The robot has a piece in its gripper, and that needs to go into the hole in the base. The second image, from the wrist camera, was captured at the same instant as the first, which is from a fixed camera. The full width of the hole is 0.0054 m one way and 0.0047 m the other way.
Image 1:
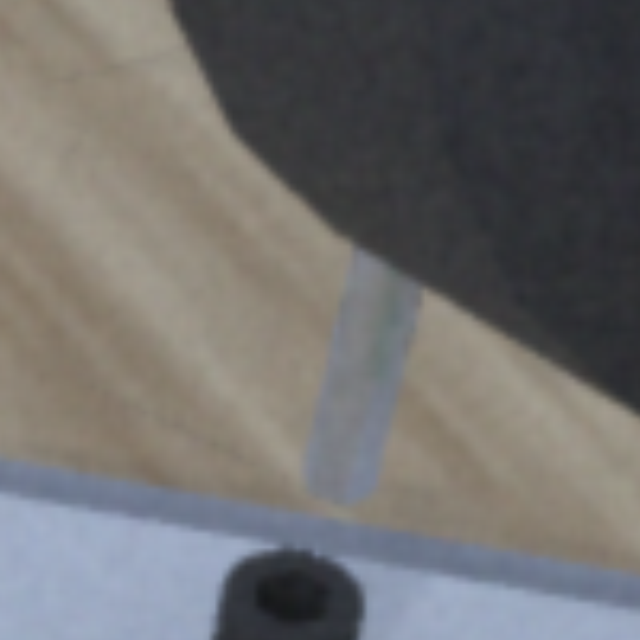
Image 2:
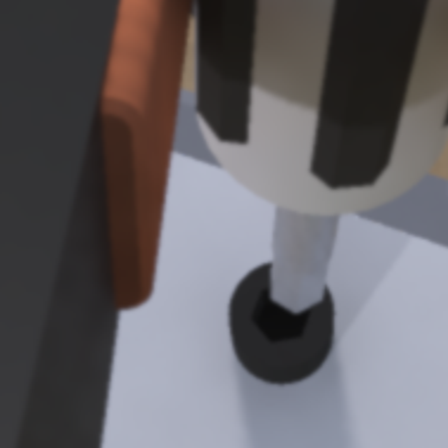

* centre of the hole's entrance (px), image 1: [293, 597]
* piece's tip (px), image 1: [336, 485]
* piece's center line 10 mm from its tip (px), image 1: [367, 356]
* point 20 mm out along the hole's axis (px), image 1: [339, 353]
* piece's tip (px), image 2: [296, 285]
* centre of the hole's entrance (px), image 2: [281, 313]
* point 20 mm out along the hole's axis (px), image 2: [278, 246]
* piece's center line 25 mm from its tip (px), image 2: [313, 175]
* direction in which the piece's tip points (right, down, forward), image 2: [-0.06, 0.51, 0.86]
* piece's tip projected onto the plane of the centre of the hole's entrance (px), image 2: [297, 315]
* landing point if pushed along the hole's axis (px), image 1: [314, 598]
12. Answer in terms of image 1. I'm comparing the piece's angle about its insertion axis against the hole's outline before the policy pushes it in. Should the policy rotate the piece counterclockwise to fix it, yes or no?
No.
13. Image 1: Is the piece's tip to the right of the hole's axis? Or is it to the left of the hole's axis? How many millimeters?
1.3 mm right
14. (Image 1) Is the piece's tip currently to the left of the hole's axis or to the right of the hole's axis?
right
